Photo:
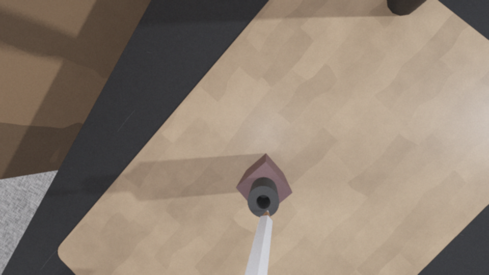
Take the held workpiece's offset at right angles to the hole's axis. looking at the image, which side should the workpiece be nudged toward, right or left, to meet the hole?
left
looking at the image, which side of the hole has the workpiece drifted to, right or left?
right
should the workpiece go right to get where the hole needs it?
no
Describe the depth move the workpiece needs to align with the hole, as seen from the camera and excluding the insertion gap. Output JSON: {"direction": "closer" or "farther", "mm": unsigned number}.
{"direction": "closer", "mm": 6}
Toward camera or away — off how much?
6 mm away from the camera.
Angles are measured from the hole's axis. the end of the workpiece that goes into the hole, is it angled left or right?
right
